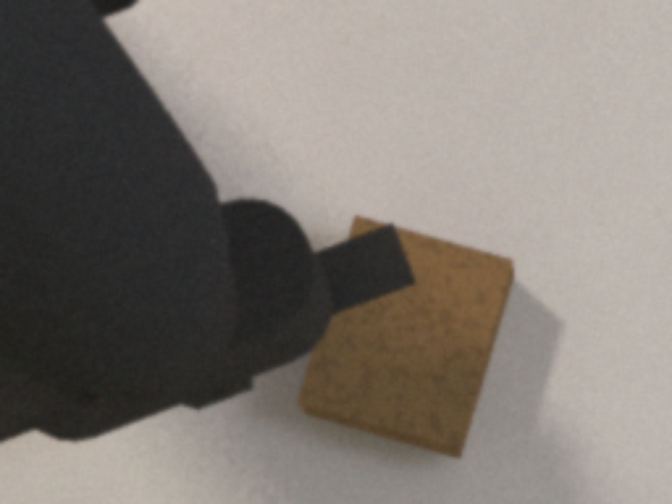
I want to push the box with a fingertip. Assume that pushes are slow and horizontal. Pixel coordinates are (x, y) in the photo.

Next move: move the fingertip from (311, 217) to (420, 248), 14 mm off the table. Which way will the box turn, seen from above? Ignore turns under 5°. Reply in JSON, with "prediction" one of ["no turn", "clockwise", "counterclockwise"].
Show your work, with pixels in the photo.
In the photo, it goes mostly right.
The center of mass is at (408, 338).
The push's line passes above the center of mass.
Pushing right, above the center of mass, turns it clockwise.
Answer: {"prediction": "clockwise"}
